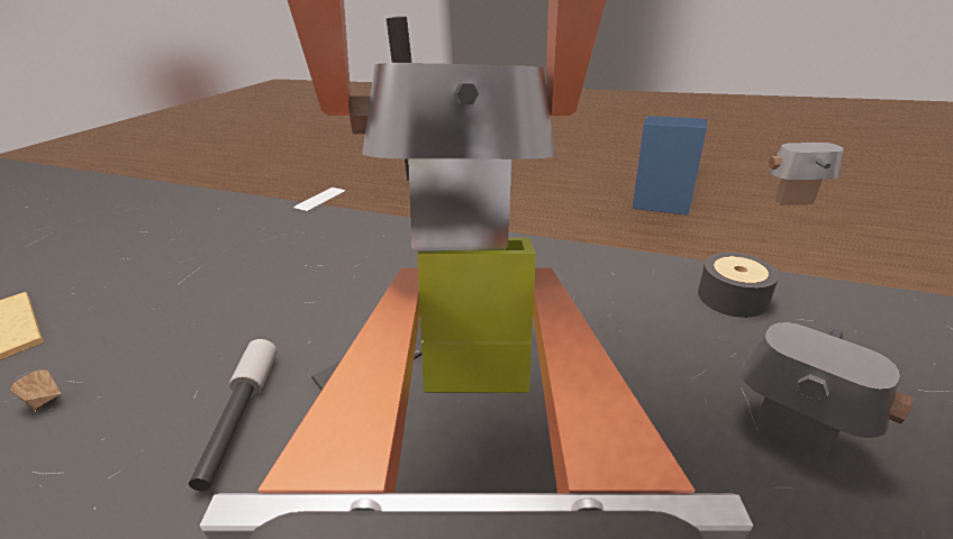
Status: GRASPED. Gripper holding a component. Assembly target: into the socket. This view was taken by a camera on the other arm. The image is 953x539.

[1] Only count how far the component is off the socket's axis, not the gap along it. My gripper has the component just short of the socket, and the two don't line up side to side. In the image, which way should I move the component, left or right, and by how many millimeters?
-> Right, 4.8 mm
